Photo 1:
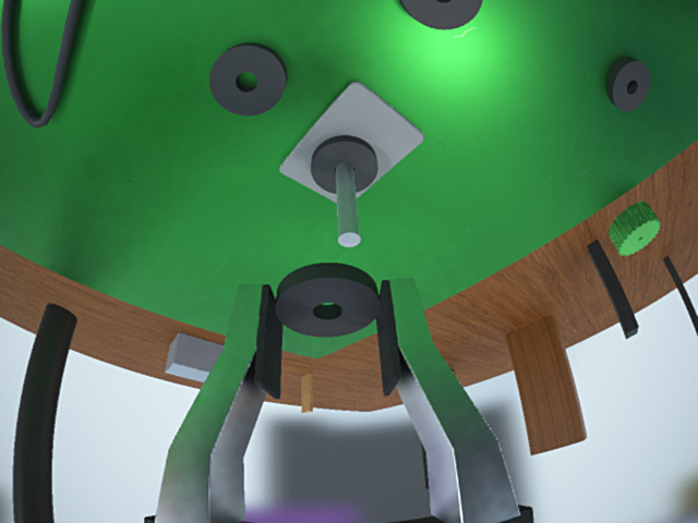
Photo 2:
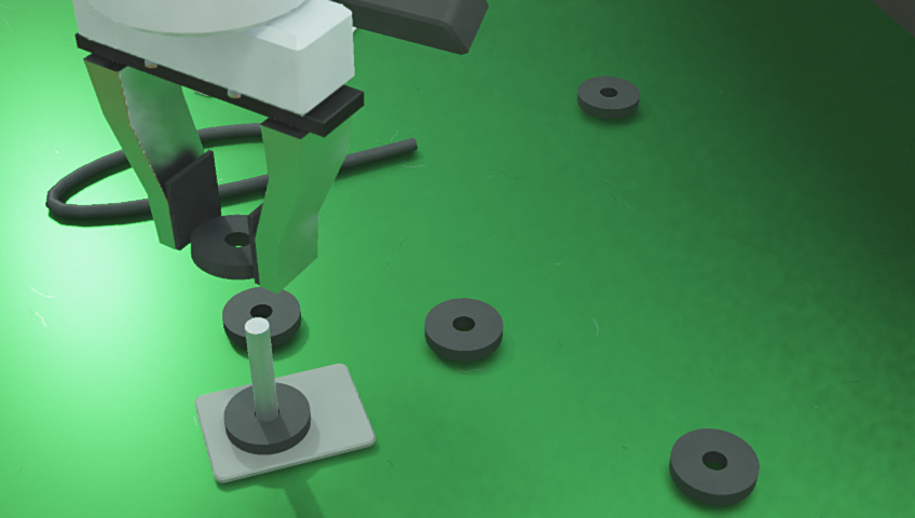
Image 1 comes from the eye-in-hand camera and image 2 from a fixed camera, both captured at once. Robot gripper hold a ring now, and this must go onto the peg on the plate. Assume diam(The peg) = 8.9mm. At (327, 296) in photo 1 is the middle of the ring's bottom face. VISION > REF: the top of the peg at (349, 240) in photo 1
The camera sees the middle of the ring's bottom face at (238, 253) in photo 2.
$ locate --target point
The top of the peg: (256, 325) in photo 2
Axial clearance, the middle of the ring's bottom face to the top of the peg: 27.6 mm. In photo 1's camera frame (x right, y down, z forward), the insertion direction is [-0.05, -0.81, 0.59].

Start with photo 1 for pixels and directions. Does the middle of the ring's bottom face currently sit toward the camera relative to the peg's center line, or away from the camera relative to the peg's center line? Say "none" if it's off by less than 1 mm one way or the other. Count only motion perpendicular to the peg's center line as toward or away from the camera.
toward
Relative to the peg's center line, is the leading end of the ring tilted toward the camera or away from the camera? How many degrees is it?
7° away
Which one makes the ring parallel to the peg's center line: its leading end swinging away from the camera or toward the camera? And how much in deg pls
7° toward
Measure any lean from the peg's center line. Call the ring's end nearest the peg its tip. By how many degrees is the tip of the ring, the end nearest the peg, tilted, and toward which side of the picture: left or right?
2° to the left
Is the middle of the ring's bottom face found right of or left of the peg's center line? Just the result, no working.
left
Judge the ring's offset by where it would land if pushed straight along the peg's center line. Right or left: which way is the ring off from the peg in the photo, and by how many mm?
Left, 9 mm
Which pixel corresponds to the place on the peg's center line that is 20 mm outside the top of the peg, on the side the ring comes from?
(352, 282)
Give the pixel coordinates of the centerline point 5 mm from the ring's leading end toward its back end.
(327, 308)
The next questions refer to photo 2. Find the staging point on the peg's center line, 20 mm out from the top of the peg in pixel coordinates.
(252, 284)
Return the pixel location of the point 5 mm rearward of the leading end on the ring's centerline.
(238, 242)
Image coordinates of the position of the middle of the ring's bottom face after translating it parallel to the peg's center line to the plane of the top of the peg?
(245, 310)
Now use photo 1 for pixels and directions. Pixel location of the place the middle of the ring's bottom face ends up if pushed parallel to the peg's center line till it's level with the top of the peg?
(326, 233)
